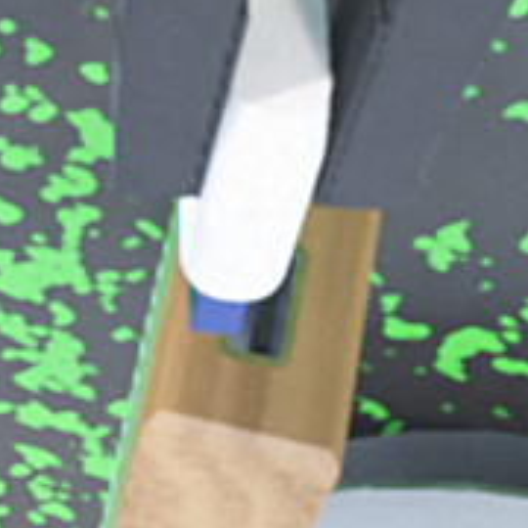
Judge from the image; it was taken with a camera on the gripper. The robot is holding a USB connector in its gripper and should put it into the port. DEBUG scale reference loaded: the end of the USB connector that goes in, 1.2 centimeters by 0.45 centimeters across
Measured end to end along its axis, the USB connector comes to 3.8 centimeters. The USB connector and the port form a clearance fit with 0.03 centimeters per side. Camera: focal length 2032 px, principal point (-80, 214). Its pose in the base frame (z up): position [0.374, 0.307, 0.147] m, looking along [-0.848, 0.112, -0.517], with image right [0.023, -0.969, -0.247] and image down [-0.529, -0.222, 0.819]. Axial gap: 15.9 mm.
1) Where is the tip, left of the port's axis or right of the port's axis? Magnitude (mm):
left, 5 mm

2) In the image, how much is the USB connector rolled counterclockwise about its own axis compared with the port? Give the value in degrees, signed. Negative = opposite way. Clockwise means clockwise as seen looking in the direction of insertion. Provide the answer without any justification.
11

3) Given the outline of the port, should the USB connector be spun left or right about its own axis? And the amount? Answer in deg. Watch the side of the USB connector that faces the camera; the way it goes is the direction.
left, 11°

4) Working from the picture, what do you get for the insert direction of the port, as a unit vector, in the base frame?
[-1.00, 0.00, 0.00]

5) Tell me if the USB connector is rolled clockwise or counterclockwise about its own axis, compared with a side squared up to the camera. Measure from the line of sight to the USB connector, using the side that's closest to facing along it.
counterclockwise

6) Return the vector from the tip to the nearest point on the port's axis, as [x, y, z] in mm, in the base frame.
[0.0, -6.1, -8.3]

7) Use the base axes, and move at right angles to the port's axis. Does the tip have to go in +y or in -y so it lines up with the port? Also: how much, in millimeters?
-y, 6 mm

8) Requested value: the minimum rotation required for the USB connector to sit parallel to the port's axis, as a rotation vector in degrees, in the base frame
[0, 1, -1]

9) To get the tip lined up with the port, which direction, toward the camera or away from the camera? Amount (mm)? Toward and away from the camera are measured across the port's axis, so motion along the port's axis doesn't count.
away, 9 mm

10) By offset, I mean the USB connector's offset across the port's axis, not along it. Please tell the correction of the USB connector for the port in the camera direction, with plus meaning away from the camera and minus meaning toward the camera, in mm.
+9 mm

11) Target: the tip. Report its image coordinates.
(212, 274)

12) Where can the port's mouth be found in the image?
(264, 299)

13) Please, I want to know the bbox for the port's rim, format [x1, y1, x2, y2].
[227, 240, 299, 360]

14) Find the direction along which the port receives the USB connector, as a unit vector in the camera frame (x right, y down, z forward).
[-0.03, 0.53, 0.85]

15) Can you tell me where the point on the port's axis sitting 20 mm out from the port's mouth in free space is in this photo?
(301, 190)

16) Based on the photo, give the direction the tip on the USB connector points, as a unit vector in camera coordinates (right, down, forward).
[0.00, 0.51, 0.86]

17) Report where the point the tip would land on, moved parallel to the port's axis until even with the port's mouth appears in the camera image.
(188, 357)

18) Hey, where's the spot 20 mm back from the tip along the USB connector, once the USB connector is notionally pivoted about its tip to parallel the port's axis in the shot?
(248, 151)
